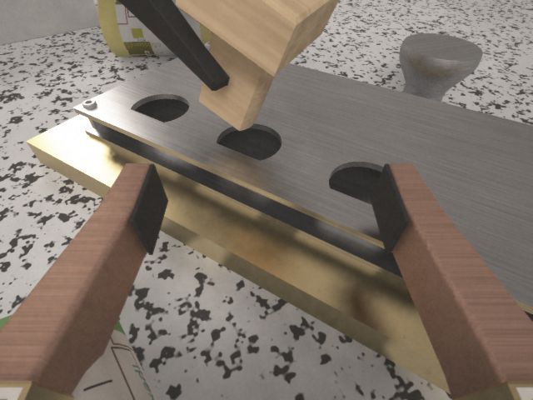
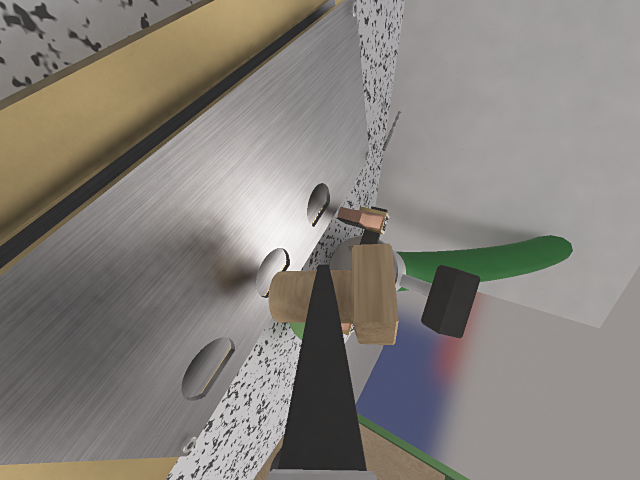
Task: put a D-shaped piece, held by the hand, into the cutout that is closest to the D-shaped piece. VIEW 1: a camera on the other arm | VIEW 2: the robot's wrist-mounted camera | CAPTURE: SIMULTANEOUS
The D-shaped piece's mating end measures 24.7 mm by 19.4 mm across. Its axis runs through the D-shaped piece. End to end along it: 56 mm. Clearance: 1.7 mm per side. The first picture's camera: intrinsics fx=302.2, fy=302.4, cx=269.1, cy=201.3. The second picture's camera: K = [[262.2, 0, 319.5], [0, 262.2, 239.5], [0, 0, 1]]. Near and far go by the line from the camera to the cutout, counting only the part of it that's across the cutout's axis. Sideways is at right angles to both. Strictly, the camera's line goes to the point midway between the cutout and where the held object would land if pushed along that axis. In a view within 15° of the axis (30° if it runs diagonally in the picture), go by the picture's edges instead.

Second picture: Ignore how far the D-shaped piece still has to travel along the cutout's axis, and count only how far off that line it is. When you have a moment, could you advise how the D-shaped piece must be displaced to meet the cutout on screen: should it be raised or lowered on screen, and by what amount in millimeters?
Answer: Raised, 10.4 mm
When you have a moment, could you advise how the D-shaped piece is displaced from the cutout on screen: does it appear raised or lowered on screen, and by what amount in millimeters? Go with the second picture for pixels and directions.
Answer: Lowered, 10.4 mm
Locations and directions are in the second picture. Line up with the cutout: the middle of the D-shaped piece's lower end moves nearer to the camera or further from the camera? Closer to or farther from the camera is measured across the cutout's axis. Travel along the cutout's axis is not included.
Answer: further
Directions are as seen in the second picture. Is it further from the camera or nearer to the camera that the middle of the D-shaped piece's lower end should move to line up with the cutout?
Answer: further
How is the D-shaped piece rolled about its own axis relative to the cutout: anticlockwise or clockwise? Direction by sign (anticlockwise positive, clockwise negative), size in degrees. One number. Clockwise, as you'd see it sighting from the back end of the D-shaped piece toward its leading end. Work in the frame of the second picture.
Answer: 2.3
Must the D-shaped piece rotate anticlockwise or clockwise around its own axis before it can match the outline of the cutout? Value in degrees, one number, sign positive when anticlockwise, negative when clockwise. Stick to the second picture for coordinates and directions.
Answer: -2.3
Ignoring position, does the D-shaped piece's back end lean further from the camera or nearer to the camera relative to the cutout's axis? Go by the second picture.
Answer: further
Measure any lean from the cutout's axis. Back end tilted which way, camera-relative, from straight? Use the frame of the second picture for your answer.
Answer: Away from the camera.
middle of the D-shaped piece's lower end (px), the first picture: [228, 109]
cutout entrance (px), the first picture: [249, 141]
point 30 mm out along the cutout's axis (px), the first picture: [246, 71]
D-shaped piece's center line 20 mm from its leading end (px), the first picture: [240, 71]
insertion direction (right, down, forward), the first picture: [-0.02, 0.69, 0.73]
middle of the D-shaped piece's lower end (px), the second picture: [277, 296]
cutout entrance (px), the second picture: [274, 272]
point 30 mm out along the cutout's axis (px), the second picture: [322, 291]
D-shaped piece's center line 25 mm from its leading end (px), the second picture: [326, 296]
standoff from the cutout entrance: 10.7 mm
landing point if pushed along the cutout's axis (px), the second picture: [261, 289]
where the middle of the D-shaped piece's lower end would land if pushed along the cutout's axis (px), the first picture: [230, 131]
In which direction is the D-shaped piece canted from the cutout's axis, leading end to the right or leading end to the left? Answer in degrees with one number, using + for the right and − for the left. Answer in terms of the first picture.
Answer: -17.0
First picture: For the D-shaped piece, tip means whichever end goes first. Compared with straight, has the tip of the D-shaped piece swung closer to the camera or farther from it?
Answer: farther
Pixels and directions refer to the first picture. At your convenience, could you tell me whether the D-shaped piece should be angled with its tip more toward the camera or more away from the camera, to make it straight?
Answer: Toward
